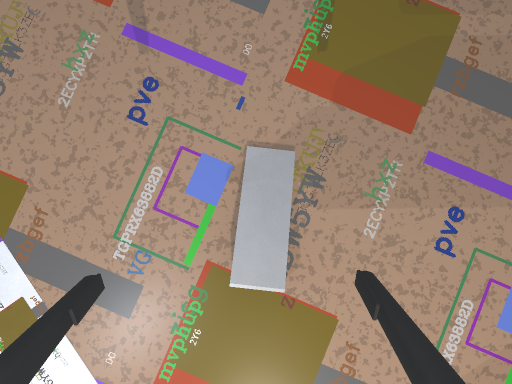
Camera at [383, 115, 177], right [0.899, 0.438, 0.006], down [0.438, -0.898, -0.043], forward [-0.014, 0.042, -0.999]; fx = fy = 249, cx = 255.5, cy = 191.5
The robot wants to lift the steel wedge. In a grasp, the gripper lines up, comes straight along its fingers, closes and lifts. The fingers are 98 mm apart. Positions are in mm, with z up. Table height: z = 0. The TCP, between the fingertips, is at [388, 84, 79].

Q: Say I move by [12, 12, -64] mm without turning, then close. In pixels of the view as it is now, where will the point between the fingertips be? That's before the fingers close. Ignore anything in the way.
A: [264, 239]

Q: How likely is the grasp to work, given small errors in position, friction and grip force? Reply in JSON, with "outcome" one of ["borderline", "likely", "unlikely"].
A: {"outcome": "borderline"}
